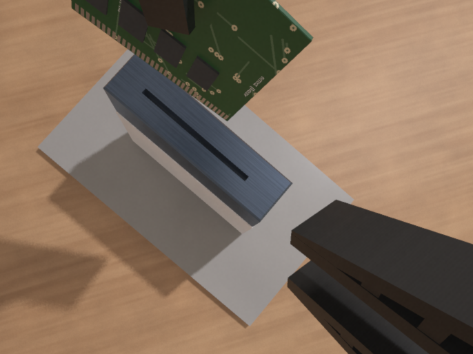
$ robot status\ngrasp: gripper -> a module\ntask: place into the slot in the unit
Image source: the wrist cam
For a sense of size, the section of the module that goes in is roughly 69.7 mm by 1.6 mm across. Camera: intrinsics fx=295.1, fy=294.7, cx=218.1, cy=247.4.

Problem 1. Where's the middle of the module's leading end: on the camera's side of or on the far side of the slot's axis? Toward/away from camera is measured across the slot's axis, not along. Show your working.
Leading end at (158,69), slot at (195,134)
Gap along the axis ≈ 35.2 mm
Pushed straight in, it lands at (168,112)
Its miss has a component of 26.1 px away from the camera
Scale that way ≈ 1.87 px/mm
Offset = 26.1 / 1.87 = 14.0 mm
Answer: far side

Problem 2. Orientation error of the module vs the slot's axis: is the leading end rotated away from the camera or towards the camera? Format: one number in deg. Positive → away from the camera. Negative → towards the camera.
+3

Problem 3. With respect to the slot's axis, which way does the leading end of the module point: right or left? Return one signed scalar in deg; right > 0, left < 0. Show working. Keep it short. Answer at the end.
Leading end at (158,69)
20 mm back along its center line: (171,36)
If it were straight, that would be at (149,32)
The difference has a component of 21.0 px right
At about 2.92 px/mm, that's 21.0 / 2.92 = 7.2 mm
Its tail end leans asin(7.2 / 20) = 21° that way, so its leading end points left
Answer: -21

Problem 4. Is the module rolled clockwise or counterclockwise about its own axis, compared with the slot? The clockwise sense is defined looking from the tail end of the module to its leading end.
counterclockwise

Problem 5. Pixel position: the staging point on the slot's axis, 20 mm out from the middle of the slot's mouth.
(194,117)

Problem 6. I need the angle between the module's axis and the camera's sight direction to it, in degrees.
35 deg

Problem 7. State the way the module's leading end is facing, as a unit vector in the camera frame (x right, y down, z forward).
[-0.41, 0.03, 0.91]
